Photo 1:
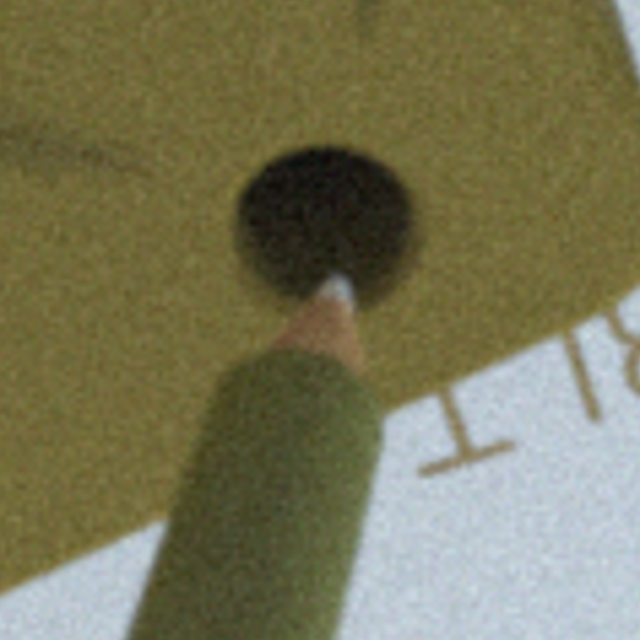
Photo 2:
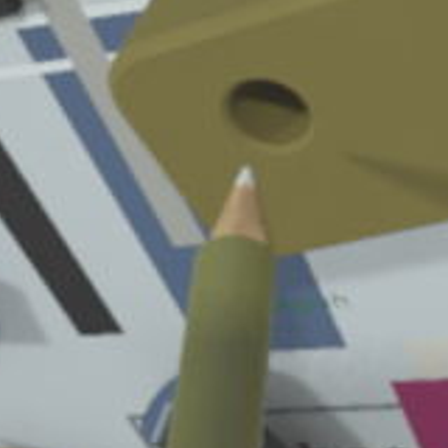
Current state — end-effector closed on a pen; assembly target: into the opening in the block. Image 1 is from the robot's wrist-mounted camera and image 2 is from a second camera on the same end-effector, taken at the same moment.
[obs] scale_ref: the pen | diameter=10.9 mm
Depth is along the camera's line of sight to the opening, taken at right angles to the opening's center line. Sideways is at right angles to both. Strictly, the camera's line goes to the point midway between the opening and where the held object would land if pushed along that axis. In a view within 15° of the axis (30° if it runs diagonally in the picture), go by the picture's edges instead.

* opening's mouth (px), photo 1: (323, 231)
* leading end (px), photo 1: (337, 283)
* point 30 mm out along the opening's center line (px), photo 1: (345, 473)
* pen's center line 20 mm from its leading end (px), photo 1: (290, 443)
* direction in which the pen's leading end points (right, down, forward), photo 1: [0.02, -0.38, 0.92]
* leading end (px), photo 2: (246, 169)
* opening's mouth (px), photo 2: (267, 117)
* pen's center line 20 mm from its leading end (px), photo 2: (234, 273)
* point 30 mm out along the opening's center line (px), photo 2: (209, 258)
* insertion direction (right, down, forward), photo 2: [0.14, -0.67, 0.73]
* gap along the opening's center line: 10 mm
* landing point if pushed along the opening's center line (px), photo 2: (264, 125)
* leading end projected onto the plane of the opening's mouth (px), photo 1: (330, 209)

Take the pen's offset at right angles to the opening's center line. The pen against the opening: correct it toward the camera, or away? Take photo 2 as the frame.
toward the camera

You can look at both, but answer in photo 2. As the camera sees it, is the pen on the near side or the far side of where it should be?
the far side

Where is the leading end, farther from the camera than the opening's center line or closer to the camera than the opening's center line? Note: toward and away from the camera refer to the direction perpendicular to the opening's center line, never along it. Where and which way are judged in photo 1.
closer
